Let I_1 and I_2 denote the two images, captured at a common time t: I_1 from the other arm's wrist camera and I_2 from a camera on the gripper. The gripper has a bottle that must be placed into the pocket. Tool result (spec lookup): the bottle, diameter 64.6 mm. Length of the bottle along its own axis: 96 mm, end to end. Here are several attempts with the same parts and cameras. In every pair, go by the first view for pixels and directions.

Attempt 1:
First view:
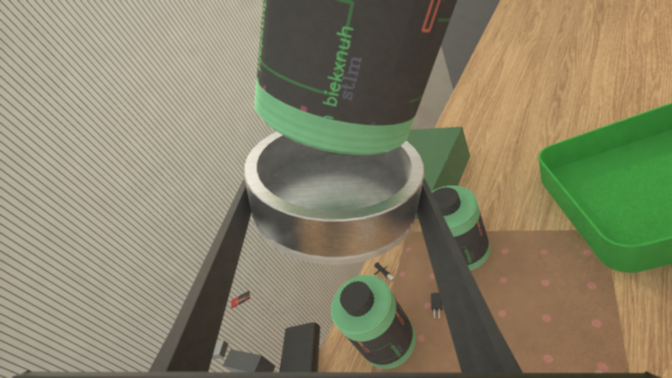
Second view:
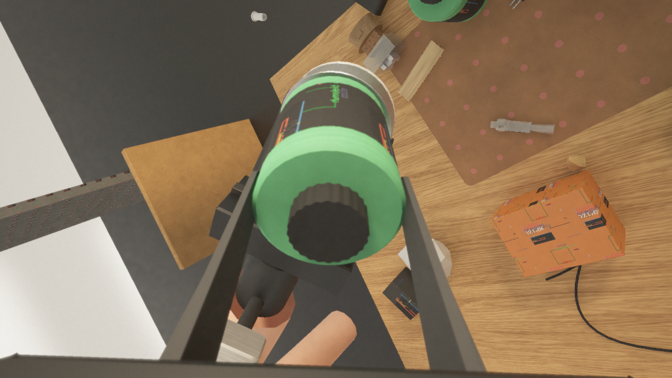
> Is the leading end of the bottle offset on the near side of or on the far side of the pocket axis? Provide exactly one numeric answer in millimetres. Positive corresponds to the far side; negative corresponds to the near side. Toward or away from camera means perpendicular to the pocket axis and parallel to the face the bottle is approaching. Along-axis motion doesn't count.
8

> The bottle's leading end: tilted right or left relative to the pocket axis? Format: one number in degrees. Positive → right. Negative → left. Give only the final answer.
-11.9

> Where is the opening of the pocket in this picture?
(333, 160)

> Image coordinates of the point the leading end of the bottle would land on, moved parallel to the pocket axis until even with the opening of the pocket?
(332, 149)

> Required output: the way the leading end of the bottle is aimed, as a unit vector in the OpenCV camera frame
[-0.20, 0.81, 0.55]

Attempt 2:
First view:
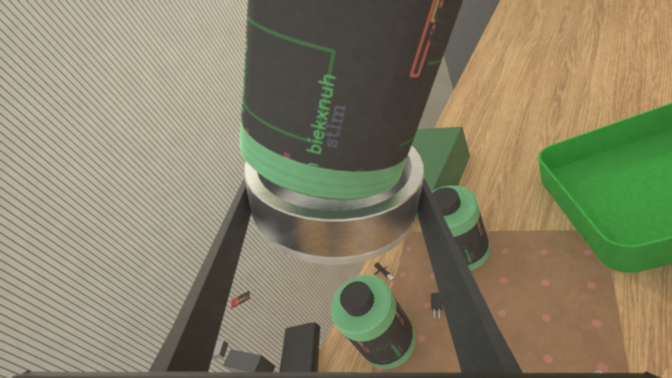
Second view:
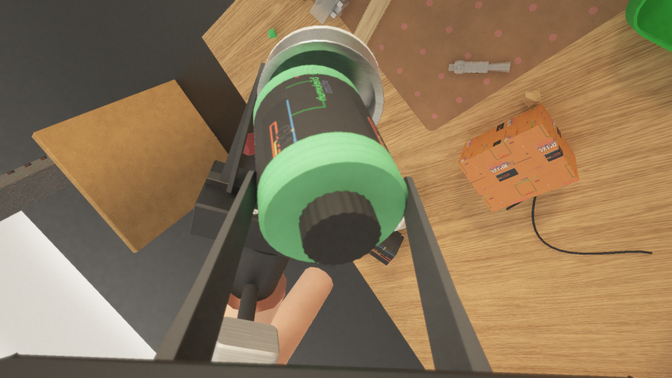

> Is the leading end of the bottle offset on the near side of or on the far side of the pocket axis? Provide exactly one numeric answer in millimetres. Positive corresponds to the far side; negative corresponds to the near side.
-6

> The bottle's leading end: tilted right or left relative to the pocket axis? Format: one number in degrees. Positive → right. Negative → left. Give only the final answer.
-11.2

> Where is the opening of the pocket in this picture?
(333, 160)

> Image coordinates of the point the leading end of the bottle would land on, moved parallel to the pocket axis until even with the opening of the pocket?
(322, 168)

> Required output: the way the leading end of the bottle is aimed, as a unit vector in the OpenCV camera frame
[-0.19, 0.82, 0.54]

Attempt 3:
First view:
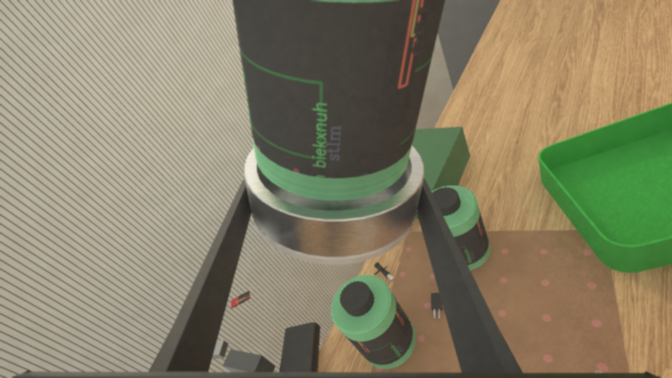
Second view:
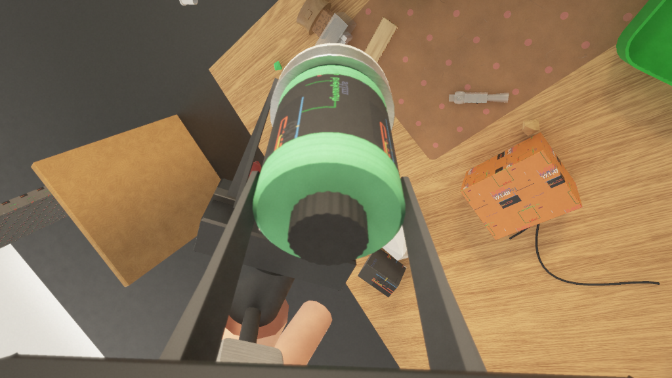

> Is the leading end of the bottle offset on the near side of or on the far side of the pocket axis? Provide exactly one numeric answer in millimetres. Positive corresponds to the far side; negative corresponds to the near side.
2

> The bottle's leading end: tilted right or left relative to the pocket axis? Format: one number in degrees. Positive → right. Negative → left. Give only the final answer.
-1.9

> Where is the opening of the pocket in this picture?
(333, 160)

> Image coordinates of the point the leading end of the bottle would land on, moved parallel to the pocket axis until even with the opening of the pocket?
(331, 157)

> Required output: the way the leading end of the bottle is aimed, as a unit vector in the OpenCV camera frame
[-0.03, 0.73, 0.68]

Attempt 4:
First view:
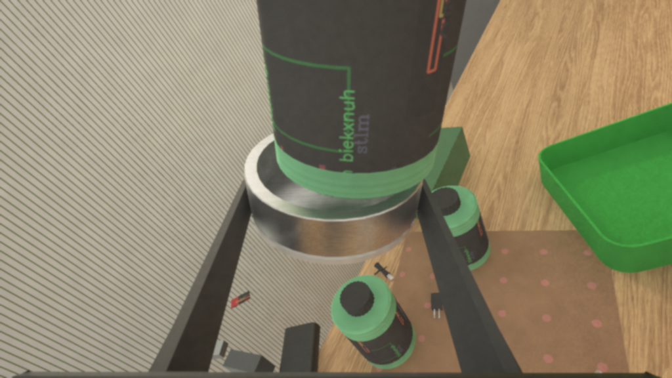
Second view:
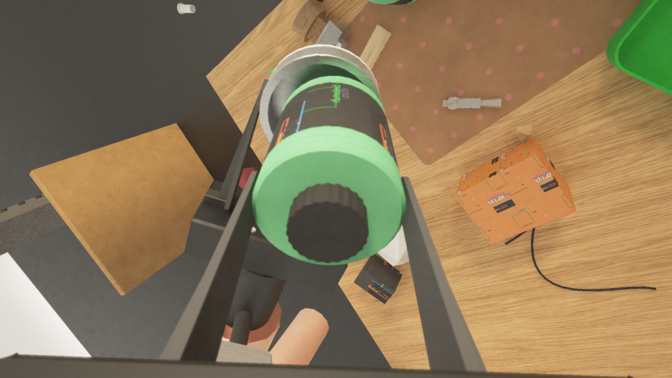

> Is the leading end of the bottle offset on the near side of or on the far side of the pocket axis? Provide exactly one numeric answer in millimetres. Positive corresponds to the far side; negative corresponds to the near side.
-1

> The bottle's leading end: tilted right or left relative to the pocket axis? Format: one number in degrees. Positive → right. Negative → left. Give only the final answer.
0.7

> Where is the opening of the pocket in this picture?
(333, 160)

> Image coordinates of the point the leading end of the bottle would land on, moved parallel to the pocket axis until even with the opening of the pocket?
(354, 161)

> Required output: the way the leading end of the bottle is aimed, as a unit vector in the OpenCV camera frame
[0.02, 0.79, 0.62]

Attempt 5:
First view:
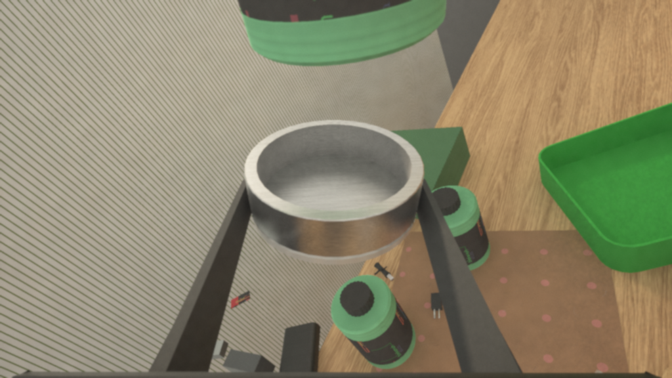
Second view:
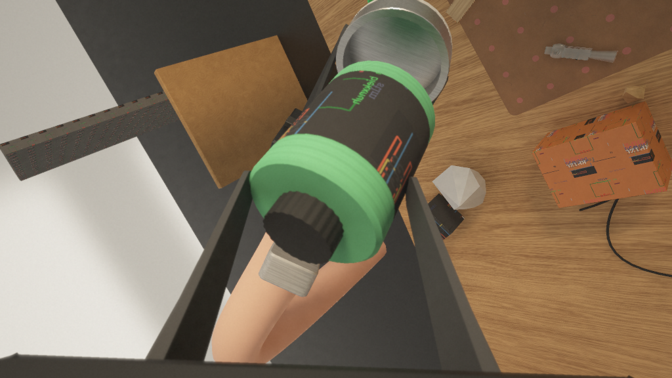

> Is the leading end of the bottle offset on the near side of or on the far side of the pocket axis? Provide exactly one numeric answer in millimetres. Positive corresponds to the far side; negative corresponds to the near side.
1

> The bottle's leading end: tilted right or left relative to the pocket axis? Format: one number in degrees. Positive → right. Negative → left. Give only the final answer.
8.0

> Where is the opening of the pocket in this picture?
(333, 160)

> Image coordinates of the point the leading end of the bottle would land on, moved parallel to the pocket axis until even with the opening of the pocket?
(342, 158)

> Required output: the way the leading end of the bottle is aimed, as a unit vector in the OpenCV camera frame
[0.14, 0.74, 0.65]
